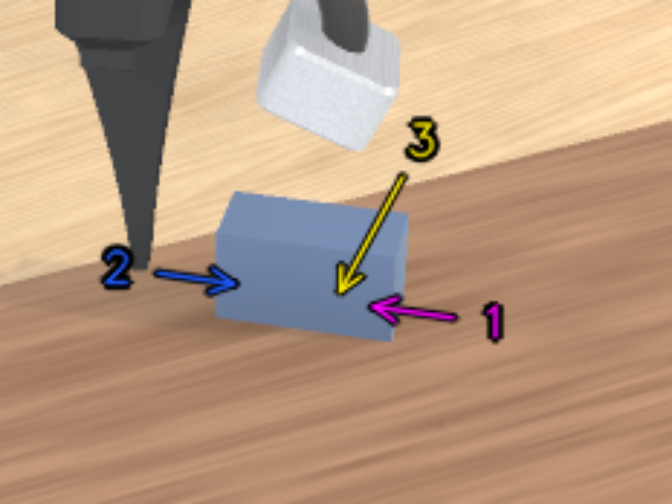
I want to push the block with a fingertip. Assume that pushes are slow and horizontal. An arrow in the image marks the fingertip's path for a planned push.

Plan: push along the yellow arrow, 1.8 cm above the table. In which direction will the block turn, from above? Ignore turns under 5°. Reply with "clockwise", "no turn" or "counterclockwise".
clockwise
